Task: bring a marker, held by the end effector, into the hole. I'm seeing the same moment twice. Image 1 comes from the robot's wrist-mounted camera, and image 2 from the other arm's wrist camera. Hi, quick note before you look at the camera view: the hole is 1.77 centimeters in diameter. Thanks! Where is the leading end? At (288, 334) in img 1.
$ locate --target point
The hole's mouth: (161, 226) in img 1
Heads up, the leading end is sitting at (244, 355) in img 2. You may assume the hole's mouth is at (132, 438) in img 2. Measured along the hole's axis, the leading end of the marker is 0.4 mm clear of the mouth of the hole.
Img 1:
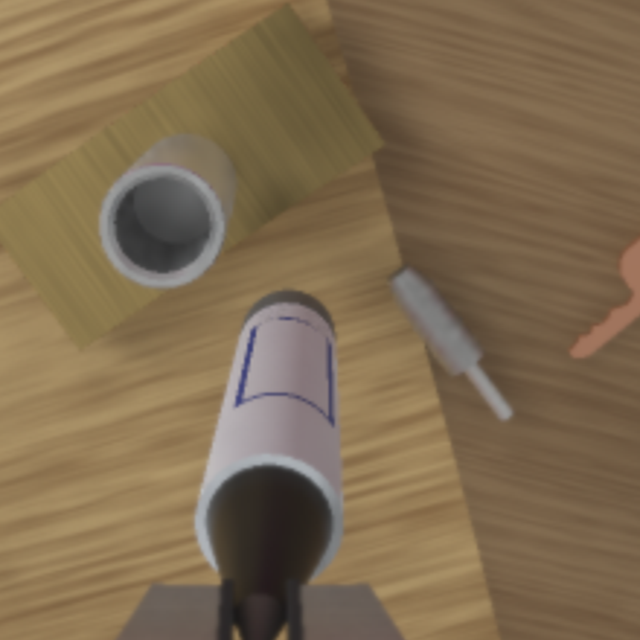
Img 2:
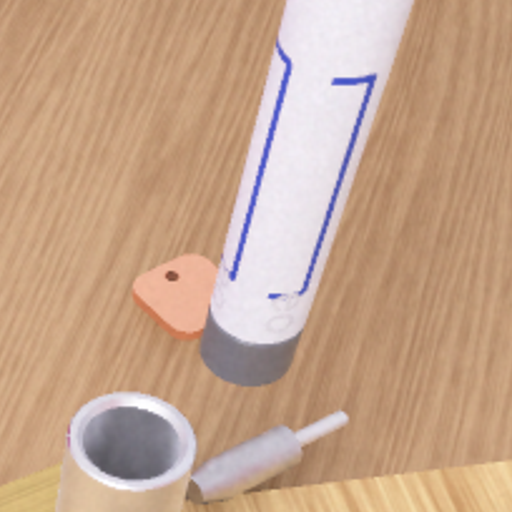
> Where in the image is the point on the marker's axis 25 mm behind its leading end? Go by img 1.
(285, 369)
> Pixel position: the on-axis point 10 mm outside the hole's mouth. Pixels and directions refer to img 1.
(156, 235)
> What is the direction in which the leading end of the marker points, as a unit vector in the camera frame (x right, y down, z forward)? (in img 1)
[0.05, -0.32, 0.95]
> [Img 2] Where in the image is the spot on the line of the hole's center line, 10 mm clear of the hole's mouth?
(140, 401)
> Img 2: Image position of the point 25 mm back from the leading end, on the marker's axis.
(273, 257)
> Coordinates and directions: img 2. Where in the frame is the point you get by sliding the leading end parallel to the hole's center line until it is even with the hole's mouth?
(244, 356)
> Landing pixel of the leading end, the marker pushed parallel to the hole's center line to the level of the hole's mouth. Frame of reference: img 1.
(288, 333)
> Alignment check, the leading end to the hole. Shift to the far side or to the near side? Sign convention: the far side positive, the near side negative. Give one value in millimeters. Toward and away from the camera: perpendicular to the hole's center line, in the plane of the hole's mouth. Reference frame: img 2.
-26.0
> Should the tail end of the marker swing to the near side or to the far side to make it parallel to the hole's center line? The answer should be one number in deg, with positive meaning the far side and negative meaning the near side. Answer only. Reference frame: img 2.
2
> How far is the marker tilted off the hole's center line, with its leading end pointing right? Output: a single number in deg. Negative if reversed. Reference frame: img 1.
2
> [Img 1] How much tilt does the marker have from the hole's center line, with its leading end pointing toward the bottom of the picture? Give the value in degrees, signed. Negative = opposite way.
0
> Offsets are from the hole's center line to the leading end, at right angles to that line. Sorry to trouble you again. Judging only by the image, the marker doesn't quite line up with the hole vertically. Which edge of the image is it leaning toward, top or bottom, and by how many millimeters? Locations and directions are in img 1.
Bottom, 20.0 mm
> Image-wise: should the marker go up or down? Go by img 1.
Up
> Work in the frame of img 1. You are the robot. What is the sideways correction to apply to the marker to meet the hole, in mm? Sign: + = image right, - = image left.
-23.2 mm
